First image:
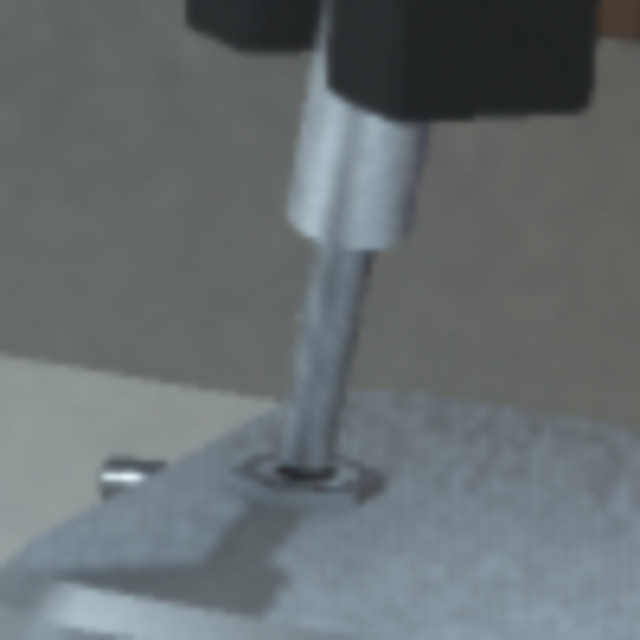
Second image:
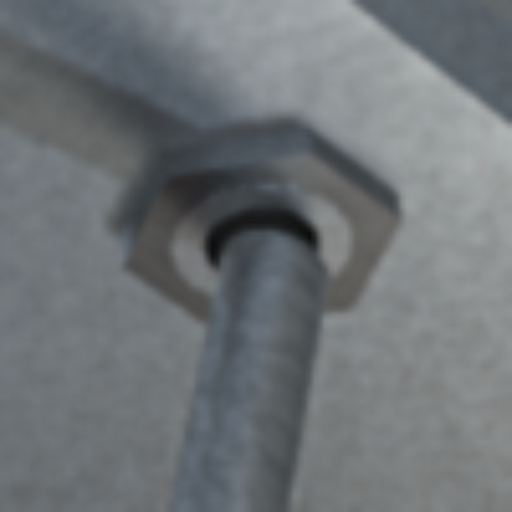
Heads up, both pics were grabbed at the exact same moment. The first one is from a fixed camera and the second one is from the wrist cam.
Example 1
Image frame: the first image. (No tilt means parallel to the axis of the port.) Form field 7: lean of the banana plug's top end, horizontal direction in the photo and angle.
Right, 6°
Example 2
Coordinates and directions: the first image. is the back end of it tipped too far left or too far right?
right
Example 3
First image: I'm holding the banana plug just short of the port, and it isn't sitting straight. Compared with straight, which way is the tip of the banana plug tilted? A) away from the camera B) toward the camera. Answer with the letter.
A
